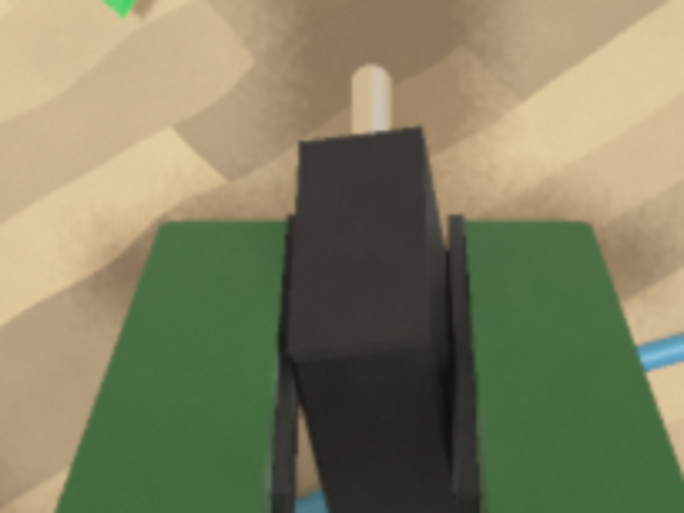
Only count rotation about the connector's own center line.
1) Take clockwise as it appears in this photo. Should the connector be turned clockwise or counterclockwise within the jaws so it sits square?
Clockwise
